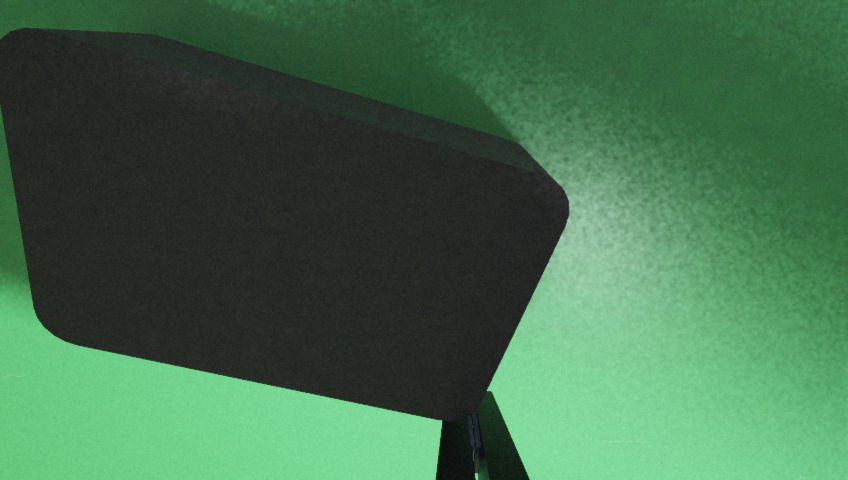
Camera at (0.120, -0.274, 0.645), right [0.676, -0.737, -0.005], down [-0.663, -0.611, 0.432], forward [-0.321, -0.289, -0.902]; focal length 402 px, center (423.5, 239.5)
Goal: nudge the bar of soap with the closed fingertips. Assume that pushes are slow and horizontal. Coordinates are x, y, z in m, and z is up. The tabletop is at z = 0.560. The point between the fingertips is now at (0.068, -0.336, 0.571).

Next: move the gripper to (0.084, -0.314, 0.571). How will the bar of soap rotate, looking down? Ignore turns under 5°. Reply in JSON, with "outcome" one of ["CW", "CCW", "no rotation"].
{"outcome": "CCW"}
